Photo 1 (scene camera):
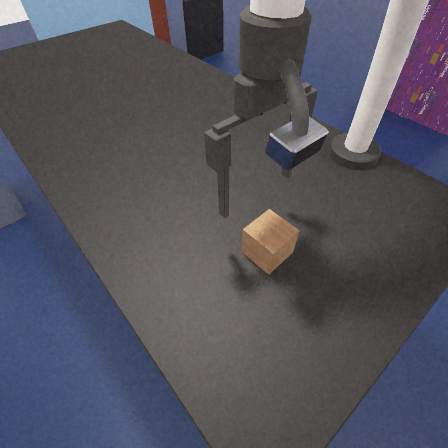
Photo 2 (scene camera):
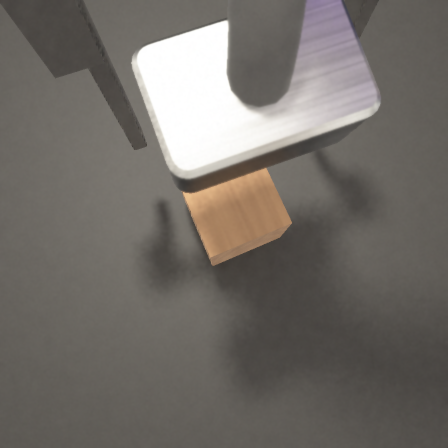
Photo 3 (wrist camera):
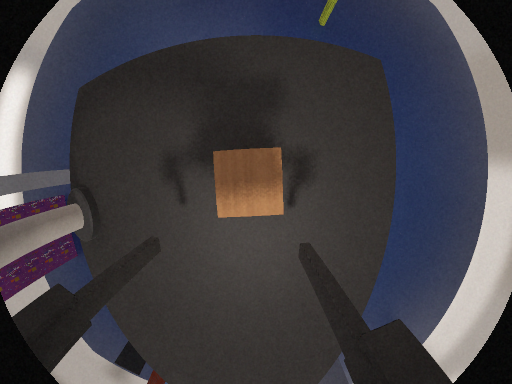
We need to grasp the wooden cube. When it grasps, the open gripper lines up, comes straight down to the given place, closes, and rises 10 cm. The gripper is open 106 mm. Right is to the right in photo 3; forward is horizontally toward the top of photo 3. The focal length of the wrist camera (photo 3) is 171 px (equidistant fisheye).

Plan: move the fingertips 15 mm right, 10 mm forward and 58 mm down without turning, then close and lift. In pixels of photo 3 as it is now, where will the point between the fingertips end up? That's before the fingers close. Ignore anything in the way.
(248, 215)

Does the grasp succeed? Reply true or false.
false
